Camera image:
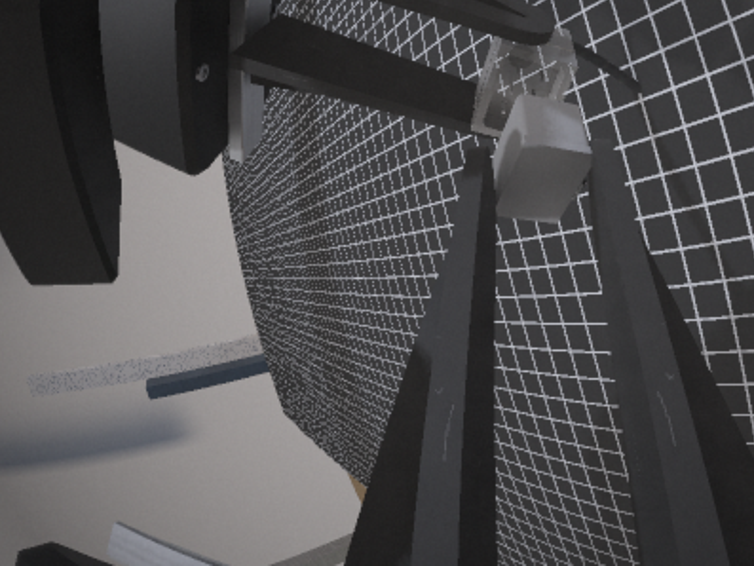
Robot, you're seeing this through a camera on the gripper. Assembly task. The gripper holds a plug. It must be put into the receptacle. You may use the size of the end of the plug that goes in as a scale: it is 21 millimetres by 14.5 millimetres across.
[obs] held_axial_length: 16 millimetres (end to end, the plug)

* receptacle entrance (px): x=522, y=99
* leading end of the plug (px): x=534, y=133
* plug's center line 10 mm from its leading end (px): x=539, y=165

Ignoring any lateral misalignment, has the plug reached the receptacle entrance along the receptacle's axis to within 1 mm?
no
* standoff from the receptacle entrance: 13 mm
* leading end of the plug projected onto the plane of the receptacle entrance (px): x=532, y=103

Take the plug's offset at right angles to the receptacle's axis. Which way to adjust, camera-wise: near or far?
Near.

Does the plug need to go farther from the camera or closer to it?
Closer to the camera, by 1 mm.

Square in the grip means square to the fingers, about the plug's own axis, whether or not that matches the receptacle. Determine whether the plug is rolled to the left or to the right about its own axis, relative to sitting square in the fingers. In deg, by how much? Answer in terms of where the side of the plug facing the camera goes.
right, 22°

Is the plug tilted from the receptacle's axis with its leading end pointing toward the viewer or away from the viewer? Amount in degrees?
toward, 8°

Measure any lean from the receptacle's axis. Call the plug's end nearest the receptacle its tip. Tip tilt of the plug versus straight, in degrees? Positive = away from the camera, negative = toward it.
-8°

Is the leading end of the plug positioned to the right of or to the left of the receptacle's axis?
right

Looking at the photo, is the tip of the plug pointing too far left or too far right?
It's pointing too far left.

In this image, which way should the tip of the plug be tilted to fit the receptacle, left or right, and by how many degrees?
Right, 4 degrees
